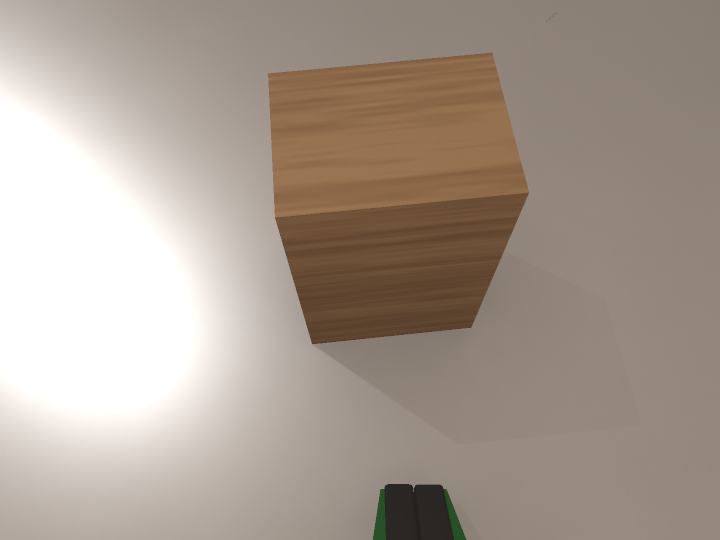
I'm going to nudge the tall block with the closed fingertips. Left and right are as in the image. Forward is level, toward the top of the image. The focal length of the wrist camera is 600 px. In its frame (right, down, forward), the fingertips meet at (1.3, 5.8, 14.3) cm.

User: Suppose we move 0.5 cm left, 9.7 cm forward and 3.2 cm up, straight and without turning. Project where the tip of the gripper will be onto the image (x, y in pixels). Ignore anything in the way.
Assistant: (388, 100)

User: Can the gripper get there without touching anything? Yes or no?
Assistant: No
